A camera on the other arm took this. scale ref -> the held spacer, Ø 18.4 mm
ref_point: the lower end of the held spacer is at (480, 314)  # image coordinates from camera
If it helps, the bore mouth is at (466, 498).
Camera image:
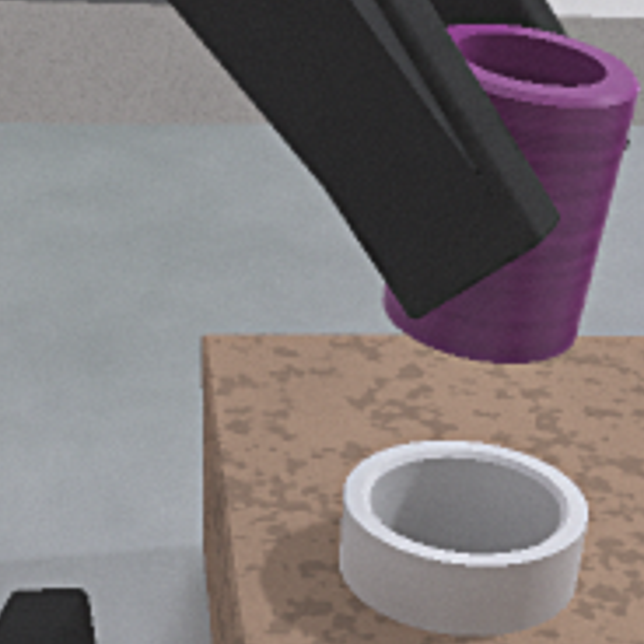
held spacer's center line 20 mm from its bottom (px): (523, 98)
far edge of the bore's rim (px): (471, 453)
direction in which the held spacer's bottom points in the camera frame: [-0.15, 0.77, 0.62]
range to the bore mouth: 14.3 cm
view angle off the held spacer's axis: 64°
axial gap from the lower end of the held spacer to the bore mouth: 22 mm
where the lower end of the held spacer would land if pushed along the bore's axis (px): (456, 516)
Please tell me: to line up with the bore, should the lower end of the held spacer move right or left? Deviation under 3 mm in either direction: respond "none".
none
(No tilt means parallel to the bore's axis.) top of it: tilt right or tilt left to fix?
left
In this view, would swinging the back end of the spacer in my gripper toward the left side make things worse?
No
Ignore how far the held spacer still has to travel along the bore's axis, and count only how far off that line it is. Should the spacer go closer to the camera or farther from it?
Farther
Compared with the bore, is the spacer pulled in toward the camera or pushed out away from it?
Pulled in
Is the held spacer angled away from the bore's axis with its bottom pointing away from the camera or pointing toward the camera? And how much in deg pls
away, 4°
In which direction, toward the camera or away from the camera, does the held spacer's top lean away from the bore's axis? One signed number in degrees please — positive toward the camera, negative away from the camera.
4
